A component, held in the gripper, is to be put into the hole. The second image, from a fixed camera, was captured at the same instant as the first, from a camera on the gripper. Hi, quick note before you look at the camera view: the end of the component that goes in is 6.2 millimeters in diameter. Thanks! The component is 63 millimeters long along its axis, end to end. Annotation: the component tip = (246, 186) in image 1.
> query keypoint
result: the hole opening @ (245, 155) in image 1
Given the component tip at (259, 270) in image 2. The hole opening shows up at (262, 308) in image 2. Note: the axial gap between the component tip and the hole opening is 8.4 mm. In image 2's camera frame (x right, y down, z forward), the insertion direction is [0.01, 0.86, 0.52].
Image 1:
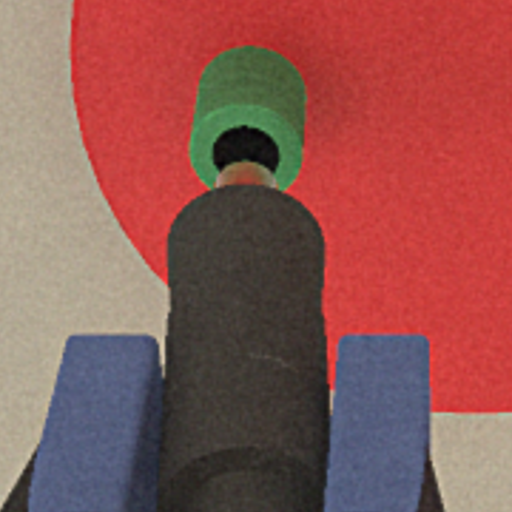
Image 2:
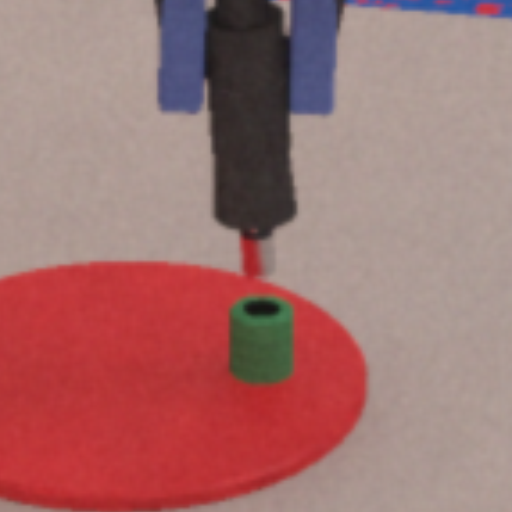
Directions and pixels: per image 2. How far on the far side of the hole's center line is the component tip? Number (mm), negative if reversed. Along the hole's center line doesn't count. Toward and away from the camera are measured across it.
-1.5
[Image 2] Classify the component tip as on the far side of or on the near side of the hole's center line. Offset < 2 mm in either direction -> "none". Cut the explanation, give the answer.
none
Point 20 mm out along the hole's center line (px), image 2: (262, 208)
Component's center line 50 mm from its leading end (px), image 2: (243, 12)
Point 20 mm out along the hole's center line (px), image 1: (234, 264)
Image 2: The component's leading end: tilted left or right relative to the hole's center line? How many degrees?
Right, 3.3°
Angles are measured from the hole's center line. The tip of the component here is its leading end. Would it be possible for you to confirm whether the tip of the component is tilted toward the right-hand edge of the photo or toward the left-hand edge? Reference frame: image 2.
It is tilted toward the right-hand edge.
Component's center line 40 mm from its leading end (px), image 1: (246, 440)
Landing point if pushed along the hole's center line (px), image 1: (250, 143)
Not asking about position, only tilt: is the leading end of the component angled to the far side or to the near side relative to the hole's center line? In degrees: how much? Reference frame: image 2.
Far side, 0.4°
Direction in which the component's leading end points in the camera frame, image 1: [-0.10, -0.64, 0.76]
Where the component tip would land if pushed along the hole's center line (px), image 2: (258, 312)
